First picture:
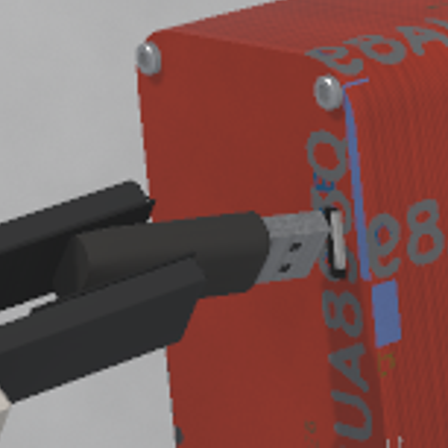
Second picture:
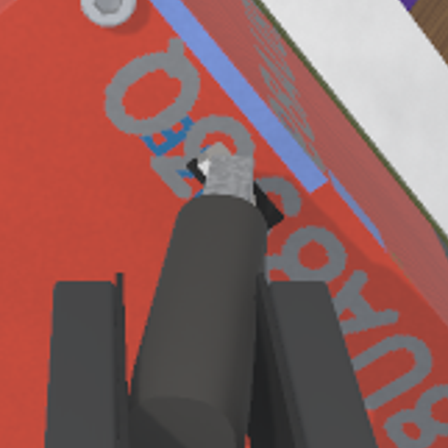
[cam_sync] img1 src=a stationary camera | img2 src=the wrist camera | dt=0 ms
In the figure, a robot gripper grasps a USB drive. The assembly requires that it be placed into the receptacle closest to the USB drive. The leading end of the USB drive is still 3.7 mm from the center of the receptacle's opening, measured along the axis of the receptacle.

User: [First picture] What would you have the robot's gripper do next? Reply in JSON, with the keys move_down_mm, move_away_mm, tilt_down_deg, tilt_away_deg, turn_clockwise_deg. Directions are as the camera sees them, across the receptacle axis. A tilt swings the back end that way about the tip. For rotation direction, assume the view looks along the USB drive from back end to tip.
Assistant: {"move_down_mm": 0.9, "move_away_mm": -0.2, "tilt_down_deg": 9, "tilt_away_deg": -4, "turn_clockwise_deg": -39}
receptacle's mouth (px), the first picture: (335, 242)
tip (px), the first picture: (314, 243)
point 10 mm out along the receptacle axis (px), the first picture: (286, 258)
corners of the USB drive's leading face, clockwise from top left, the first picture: (321, 209), (332, 229), (308, 277), (297, 257)
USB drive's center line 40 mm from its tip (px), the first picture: (96, 270)
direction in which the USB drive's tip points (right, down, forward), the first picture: [0.77, -0.03, 0.64]
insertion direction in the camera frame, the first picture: [0.69, -0.16, 0.71]
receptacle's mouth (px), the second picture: (235, 191)
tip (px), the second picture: (230, 205)
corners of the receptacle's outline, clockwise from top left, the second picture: (184, 164), (219, 140), (286, 218), (251, 241)
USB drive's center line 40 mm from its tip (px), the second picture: (184, 436)
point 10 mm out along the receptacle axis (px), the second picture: (243, 237)
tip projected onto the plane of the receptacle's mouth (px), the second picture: (227, 189)
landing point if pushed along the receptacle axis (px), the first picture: (332, 238)
